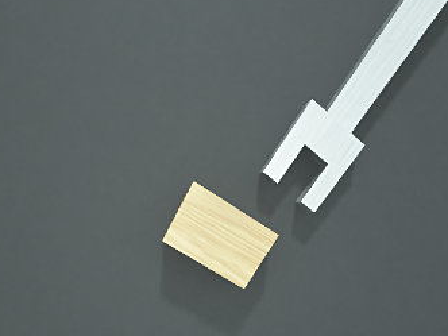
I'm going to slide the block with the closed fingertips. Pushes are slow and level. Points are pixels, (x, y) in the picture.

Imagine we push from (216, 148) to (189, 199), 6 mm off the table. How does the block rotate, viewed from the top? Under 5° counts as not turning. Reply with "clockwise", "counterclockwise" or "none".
counterclockwise
